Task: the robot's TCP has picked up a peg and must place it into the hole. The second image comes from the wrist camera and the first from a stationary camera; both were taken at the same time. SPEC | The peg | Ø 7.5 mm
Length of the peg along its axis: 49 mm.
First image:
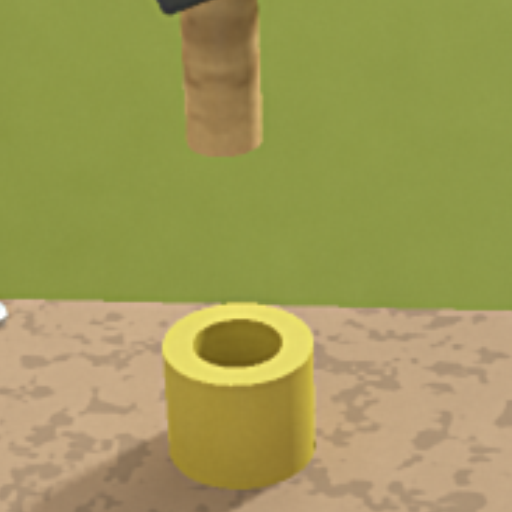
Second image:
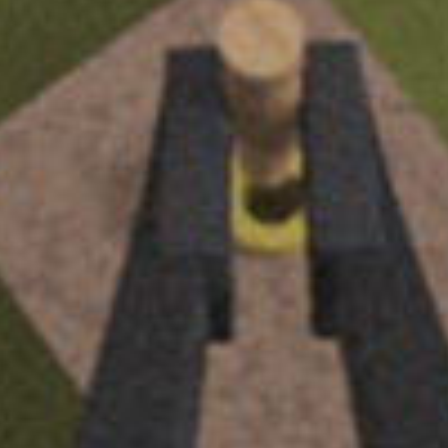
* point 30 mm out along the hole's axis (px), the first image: (226, 86)
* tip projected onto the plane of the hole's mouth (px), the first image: (233, 345)
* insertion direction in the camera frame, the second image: [0.02, 0.26, 0.96]
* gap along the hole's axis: 24 mm
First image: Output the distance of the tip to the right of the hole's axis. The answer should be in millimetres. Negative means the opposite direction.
0
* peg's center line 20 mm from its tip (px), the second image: (264, 118)
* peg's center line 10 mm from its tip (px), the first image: (220, 47)
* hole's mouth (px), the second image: (272, 195)
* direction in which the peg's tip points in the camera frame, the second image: [0.02, 0.26, 0.96]
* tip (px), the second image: (265, 158)
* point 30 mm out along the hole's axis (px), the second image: (270, 148)
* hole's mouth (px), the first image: (237, 343)
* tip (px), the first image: (224, 139)
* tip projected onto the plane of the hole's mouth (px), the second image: (267, 195)
